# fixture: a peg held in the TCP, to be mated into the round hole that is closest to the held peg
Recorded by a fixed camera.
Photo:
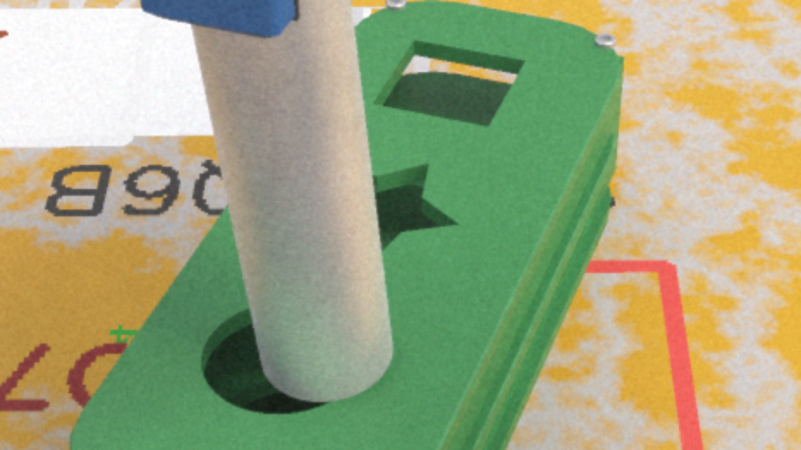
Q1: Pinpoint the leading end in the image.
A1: (326,351)

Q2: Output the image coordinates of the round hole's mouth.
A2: (283,355)

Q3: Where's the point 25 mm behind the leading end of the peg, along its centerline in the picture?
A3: (307,232)

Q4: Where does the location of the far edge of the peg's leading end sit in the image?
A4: (322,305)

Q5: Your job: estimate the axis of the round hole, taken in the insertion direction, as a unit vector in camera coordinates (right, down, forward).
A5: [0.02, 0.71, 0.70]

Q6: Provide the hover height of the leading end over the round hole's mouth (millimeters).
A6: 1.1

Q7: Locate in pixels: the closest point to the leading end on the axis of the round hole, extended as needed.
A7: (283,350)

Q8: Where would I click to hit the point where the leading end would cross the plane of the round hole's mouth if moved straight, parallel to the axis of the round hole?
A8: (327,357)

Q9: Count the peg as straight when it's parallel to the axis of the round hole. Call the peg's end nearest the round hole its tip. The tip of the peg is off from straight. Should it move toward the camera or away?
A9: toward

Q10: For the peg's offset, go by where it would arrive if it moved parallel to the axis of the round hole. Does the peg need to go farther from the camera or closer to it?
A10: Farther from the camera, by 1.1 mm.

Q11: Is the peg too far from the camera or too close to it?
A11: Too close to the camera, by 1.1 mm.

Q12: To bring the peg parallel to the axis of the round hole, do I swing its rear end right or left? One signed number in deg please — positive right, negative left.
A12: 3

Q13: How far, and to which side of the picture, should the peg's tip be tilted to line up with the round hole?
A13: 3° to the left
